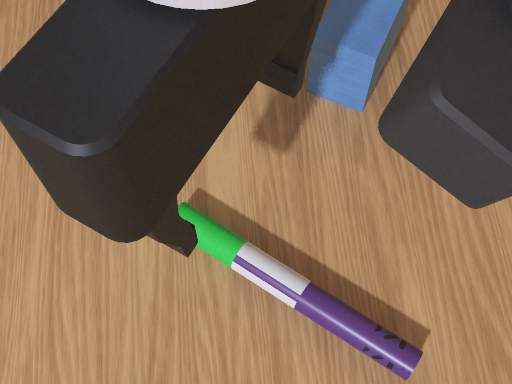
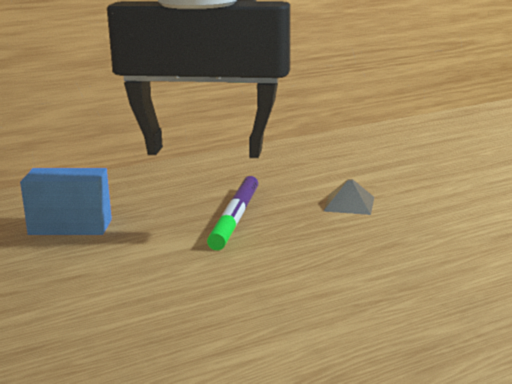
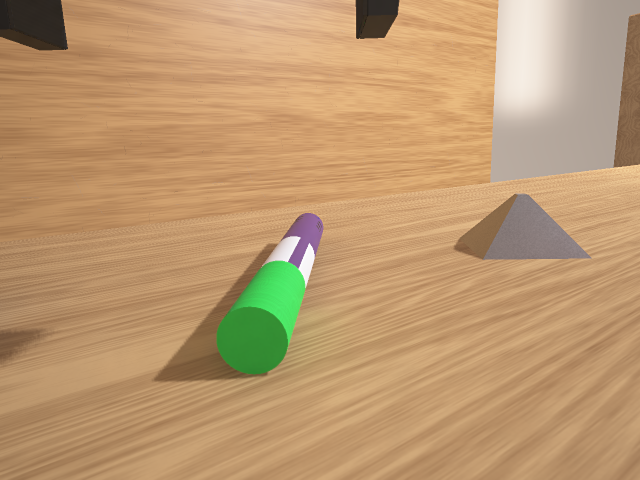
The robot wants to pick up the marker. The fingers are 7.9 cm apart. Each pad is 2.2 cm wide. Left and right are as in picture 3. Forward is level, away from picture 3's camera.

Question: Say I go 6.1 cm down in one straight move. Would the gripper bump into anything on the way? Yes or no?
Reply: No
